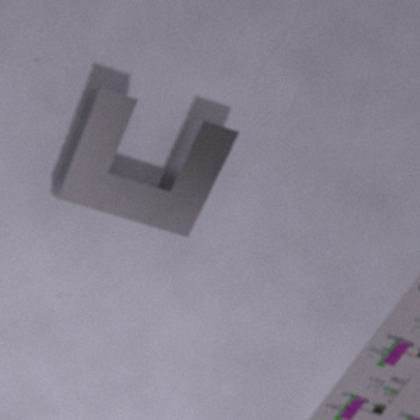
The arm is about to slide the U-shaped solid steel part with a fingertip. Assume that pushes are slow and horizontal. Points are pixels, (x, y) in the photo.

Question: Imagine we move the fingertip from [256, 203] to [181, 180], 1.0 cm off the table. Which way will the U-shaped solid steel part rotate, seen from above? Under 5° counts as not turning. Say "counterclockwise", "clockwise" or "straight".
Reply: straight
